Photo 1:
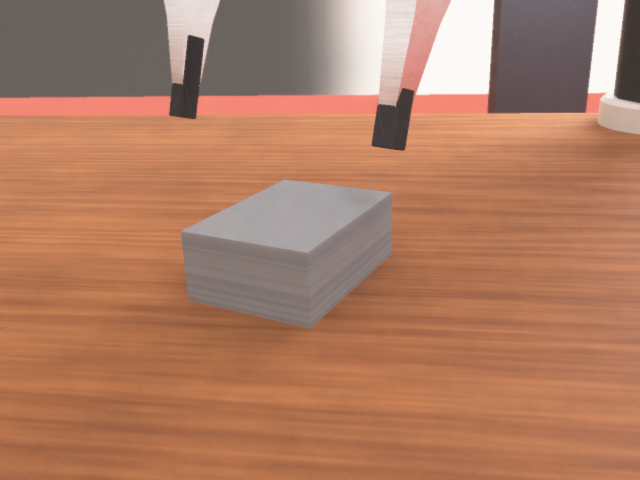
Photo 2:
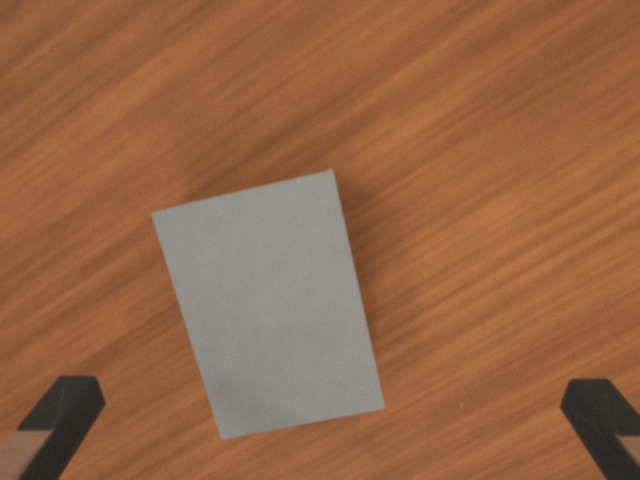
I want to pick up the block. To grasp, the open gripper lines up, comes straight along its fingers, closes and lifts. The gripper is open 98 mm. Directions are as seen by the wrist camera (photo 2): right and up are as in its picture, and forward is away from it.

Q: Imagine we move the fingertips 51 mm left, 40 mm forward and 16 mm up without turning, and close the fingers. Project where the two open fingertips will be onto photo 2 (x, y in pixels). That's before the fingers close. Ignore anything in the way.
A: [12, 292] and [319, 292]

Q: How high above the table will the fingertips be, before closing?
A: 12 mm

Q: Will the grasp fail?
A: Yes.
